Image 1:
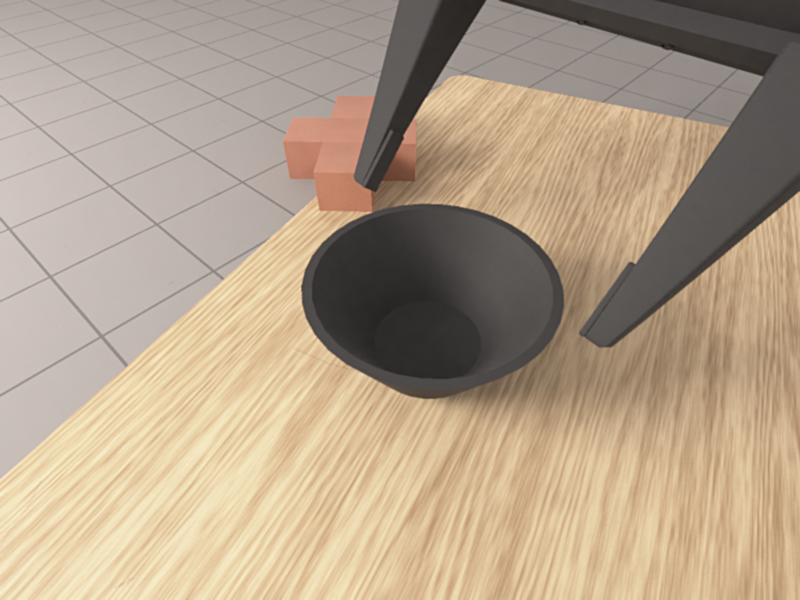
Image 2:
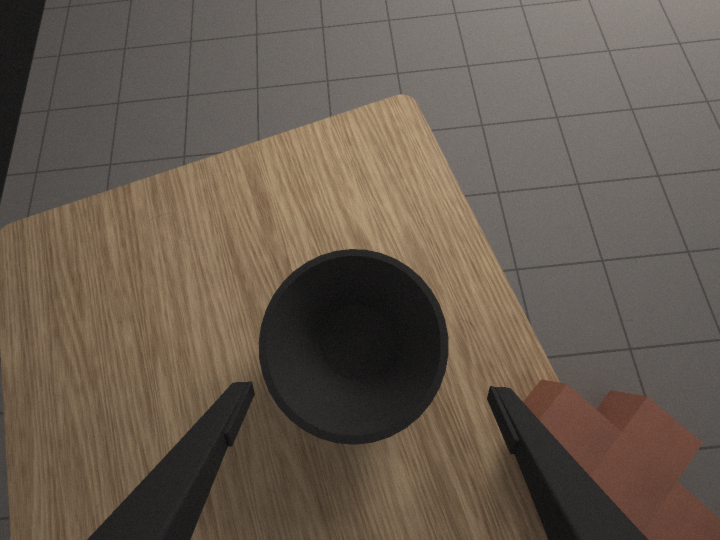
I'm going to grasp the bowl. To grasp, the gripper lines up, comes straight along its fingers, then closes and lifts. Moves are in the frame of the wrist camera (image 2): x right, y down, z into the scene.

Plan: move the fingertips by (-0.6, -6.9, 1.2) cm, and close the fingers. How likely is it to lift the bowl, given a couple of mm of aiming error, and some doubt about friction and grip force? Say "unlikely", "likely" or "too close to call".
unlikely

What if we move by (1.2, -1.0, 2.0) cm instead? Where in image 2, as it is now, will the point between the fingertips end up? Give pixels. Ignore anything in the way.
(391, 355)

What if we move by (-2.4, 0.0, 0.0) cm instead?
(316, 389)

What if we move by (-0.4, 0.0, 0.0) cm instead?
(360, 389)

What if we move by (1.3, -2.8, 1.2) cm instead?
(395, 324)
